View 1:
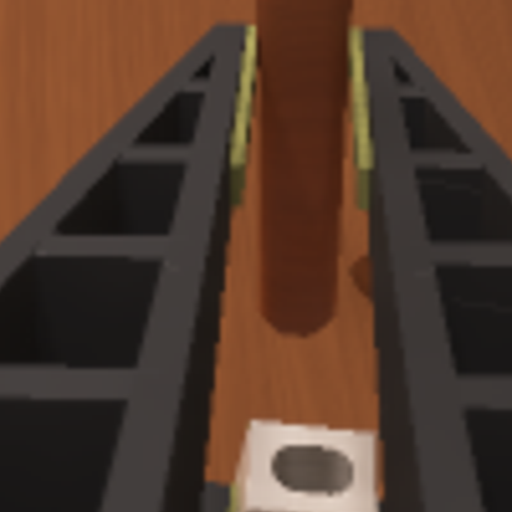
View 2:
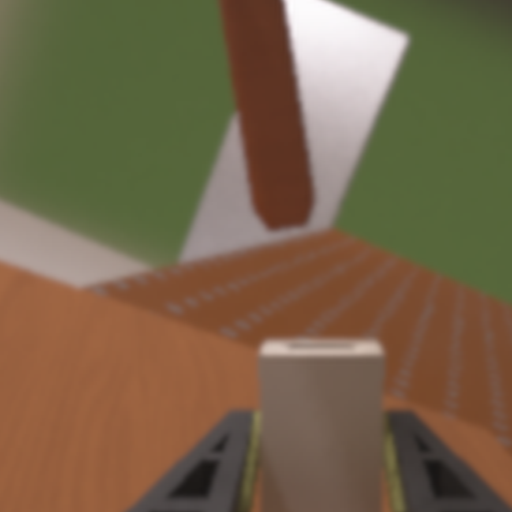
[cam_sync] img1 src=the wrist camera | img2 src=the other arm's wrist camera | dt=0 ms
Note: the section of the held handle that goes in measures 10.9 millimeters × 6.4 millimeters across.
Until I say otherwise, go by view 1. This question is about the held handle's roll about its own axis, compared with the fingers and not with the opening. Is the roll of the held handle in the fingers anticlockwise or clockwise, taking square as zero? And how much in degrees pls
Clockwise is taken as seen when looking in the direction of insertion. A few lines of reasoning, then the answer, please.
Across its leading end, its midline runs from (274, 324) to (319, 325)
Square in the fingers, that would run from (274, 324) to (319, 325)
So it's rolled about 0°
=> 0°
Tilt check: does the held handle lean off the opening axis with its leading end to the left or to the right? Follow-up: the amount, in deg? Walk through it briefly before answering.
Leading end at (297, 325)
50 mm back along its center line: (303, 63)
If it were straight, that would be at (366, 66)
The difference has a component of 60.7 px to the left
At about 8.42 px/mm, that's 60.7 / 8.42 = 7.2 mm
Its rear end leans asin(7.2 / 50) = 8° that way, so its leading end points to the right
=> Right, 8°
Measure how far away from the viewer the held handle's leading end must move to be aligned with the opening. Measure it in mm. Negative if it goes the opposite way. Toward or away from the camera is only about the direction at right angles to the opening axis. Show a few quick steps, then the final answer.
View 1: leading end at (297, 325), opening at (312, 469)
View 2: leading end at (288, 229), opening at (321, 346)
Let g be the gap along the axis, d the offset away from view 1's camera, and s the offset to the right in view 1
s ≈ -7.9 mm
In view 1 it looks 17.6 mm out along the axis: 0.54 g + 0.84 d + 0.03 s = 17.6
In view 2 it looks 19.6 mm out along the axis: 0.99 g + 0.12 d - 0.03 s = 19.6
Solving: g = 18.4 mm, d = 9.4 mm
=> -9.4
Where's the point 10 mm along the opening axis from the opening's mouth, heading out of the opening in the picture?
(325, 430)
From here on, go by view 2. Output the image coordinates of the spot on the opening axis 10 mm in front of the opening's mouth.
(321, 283)
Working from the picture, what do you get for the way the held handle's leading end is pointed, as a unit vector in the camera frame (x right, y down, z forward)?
[0.15, 0.98, 0.16]
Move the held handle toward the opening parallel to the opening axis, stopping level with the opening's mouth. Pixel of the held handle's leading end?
(288, 338)
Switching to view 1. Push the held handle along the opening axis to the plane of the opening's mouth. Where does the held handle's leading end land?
(277, 400)
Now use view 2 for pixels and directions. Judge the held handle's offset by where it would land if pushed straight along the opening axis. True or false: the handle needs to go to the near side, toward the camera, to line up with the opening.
True
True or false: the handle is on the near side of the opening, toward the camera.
False
